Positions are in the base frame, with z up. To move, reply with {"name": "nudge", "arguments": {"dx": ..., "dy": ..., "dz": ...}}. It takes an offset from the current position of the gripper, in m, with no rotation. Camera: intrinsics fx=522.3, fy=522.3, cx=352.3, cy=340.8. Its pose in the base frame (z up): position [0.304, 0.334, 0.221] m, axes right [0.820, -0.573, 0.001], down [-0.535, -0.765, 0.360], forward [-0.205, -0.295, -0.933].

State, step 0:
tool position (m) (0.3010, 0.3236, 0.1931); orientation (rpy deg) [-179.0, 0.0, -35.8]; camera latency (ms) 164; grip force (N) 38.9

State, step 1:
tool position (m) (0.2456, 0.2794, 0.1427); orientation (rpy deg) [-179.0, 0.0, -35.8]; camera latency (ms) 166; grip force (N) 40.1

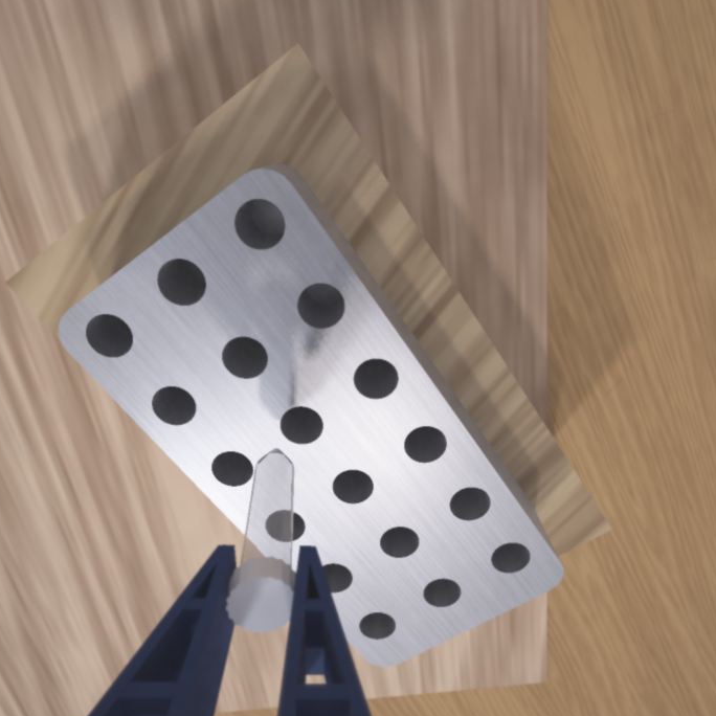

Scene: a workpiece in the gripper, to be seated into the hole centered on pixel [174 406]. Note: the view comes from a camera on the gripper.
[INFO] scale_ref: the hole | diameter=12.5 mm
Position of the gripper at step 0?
(0.3010, 0.3236, 0.1931)
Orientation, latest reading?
[-179.0, 0.0, -35.8]
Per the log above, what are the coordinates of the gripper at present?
(0.2456, 0.2794, 0.1427)
